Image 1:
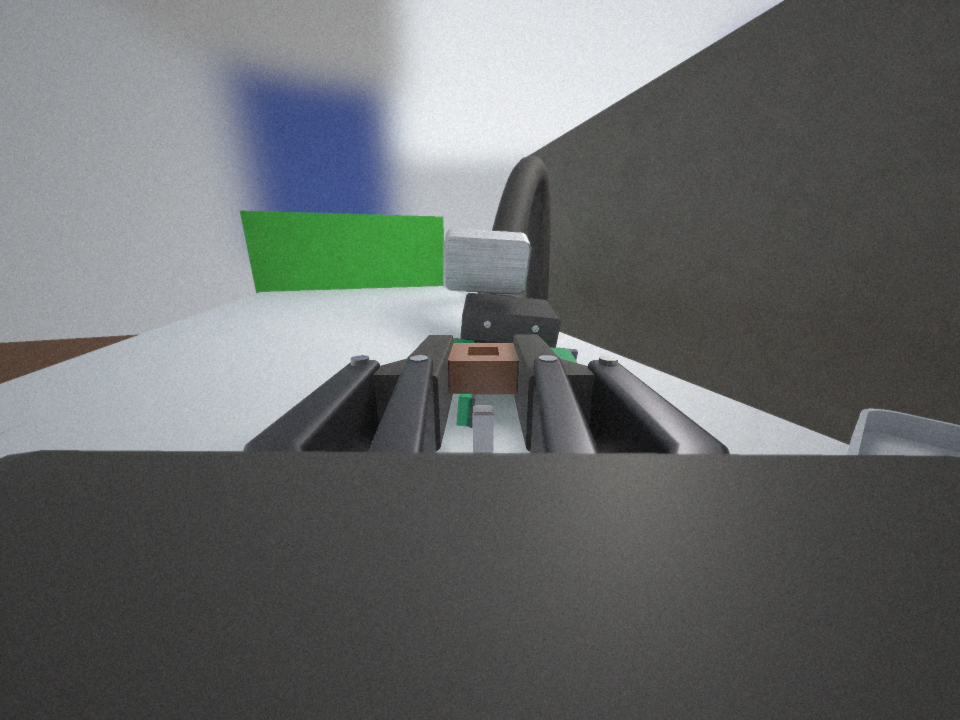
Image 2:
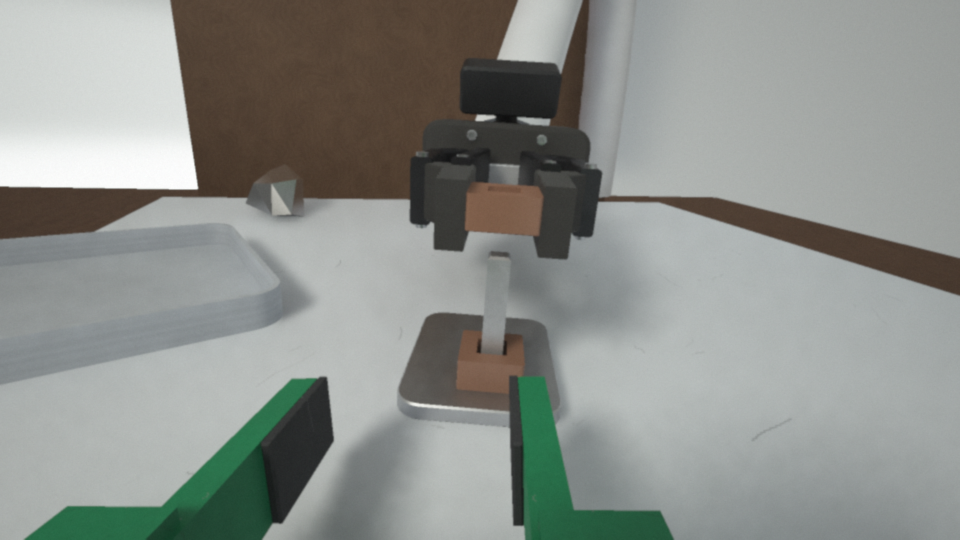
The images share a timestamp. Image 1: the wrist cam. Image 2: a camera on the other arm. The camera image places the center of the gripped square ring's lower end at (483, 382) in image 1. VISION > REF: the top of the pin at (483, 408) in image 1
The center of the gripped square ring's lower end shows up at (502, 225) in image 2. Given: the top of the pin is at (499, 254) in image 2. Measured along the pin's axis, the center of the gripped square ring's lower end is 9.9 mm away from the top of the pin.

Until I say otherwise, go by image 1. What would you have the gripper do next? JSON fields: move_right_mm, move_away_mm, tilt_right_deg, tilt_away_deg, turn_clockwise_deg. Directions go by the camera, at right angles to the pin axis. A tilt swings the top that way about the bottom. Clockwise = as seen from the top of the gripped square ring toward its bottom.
{"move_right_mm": 0.0, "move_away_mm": -0.8, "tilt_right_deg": 0, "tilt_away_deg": 0, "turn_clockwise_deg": 0}
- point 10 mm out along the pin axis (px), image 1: (483, 382)
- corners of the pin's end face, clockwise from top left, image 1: (475, 405), (490, 405), (491, 412), (475, 412)
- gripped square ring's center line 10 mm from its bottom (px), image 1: (483, 354)
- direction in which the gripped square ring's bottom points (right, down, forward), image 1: [0.00, 0.95, 0.30]
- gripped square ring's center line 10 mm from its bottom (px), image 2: (504, 193)
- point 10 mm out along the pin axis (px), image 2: (502, 224)
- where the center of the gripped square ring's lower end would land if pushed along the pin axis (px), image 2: (499, 254)
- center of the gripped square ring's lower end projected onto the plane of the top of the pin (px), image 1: (483, 407)
